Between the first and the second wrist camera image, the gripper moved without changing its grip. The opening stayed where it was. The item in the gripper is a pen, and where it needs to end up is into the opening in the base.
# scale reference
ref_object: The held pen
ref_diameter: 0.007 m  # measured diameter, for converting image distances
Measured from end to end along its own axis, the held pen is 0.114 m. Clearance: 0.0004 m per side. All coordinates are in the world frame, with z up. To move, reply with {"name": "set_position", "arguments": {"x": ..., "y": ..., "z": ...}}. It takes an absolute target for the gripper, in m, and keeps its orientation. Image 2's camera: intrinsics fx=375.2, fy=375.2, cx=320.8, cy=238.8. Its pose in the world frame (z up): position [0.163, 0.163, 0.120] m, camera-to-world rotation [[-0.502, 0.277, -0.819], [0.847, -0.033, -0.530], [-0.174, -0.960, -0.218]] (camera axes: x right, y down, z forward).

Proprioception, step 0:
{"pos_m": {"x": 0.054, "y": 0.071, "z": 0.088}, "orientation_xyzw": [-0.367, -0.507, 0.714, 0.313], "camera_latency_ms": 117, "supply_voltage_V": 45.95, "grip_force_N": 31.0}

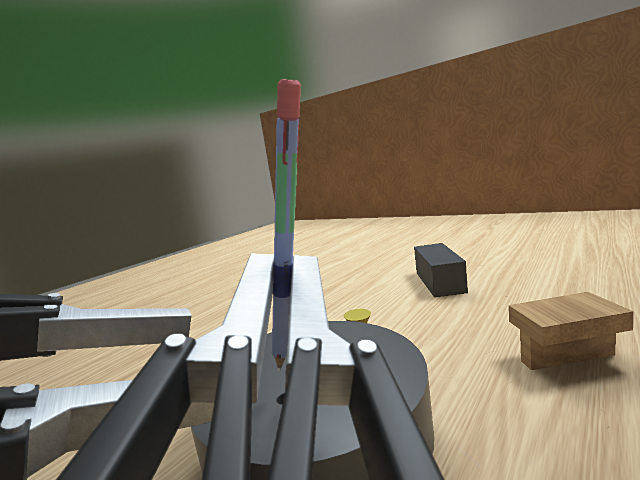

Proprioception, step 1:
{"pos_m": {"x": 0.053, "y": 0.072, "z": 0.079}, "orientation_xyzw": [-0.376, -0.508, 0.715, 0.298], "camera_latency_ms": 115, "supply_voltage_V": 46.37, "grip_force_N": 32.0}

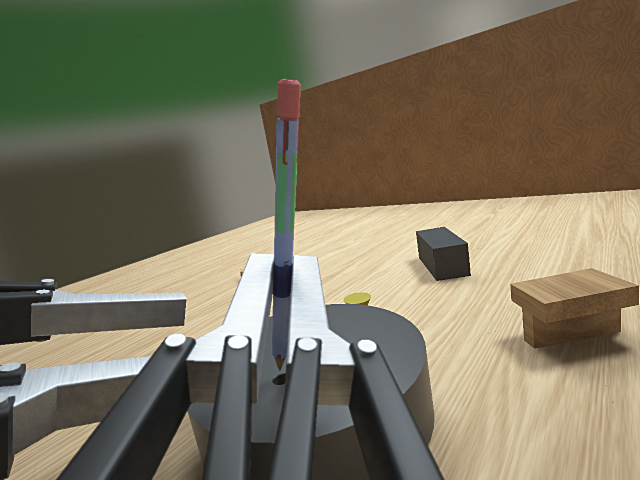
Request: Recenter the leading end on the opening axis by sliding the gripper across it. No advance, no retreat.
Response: {"name": "set_position", "arguments": {"x": 0.055, "y": 0.074, "z": 0.079}}
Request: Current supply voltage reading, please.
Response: 46.37 V
